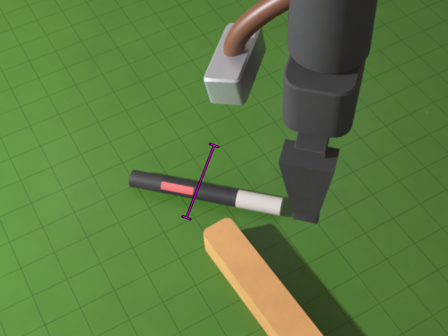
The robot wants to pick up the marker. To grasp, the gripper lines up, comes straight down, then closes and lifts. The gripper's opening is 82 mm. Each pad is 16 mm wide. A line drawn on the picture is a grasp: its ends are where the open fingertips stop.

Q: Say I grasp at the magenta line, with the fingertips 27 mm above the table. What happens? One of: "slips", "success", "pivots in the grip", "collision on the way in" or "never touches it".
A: never touches it
